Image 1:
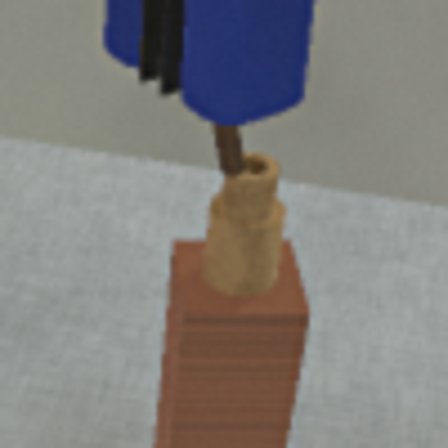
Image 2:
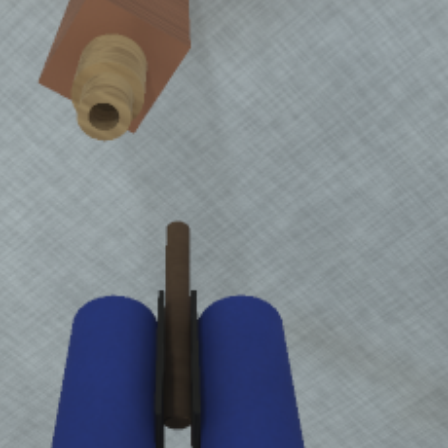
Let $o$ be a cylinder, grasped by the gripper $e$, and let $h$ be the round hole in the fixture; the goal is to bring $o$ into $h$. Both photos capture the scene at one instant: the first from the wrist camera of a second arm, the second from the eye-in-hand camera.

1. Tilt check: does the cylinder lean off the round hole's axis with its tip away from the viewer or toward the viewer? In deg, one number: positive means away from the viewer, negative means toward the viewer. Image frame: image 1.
11

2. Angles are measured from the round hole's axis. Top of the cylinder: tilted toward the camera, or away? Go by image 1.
Toward

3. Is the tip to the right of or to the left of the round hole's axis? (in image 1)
left

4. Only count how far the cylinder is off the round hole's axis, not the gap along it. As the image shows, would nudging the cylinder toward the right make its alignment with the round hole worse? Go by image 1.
No

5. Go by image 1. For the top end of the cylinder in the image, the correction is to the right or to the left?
right

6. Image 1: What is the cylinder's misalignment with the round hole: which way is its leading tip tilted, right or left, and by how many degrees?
Right, 12 degrees

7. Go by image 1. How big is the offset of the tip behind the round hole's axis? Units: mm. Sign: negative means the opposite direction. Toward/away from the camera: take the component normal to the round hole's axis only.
-20.4

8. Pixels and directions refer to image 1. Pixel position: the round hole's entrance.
(252, 165)

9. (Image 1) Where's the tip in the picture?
(233, 168)

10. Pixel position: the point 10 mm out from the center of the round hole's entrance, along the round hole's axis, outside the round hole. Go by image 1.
(258, 114)

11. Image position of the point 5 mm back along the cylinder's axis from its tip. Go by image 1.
(228, 144)

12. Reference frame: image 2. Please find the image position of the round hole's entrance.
(103, 116)

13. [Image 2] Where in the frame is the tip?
(177, 227)

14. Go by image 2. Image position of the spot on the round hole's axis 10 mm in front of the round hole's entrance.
(98, 144)

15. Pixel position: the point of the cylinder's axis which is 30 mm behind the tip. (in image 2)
(177, 390)

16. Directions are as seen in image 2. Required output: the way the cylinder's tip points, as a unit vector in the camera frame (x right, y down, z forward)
[0.00, -0.68, 0.73]

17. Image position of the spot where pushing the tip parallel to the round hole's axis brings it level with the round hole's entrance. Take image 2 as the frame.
(177, 193)

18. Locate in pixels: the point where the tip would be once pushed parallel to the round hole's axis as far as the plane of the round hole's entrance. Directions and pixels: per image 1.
(226, 227)
